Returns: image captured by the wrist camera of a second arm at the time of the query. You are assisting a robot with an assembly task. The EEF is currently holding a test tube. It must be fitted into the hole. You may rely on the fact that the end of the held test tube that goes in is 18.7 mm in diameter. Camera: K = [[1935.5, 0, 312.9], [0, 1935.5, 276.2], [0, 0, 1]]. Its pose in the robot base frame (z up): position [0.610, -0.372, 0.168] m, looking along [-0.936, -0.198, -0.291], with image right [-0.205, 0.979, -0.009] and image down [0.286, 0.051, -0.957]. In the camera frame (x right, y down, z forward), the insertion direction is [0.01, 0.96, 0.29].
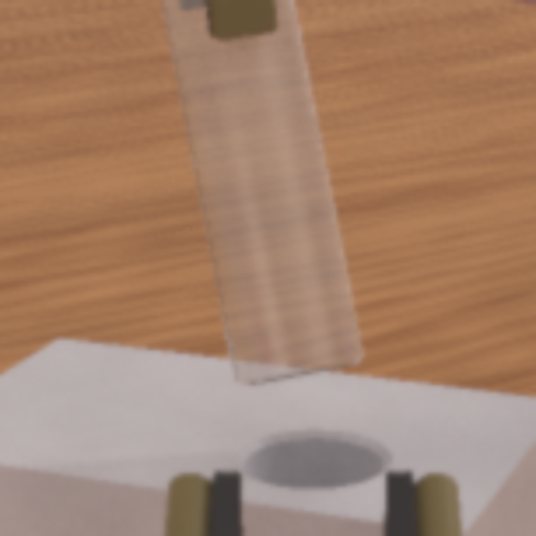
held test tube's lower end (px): [300, 374]
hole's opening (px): [313, 458]
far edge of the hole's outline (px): [313, 432]
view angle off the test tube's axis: 88°
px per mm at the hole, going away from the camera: 2.6
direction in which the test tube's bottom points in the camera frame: [0.19, 0.98, -0.02]
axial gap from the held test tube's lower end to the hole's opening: 13.0 mm
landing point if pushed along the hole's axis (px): [301, 459]
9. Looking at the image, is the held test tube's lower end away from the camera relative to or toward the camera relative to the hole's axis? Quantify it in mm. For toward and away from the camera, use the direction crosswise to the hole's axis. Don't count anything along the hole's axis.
0.2 mm toward
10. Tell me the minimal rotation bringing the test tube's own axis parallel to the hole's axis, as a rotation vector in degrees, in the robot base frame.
[-14, 15, 0]
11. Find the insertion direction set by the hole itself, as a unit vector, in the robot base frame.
[0.00, 0.00, -1.00]
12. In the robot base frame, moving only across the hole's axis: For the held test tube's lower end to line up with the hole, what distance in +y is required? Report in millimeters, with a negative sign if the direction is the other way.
+1.7
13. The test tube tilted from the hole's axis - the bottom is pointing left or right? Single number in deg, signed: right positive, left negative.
+10
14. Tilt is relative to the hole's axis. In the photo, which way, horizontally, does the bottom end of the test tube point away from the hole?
Right
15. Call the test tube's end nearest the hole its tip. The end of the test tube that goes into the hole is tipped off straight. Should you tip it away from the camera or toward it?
away
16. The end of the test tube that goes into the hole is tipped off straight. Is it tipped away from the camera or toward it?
toward
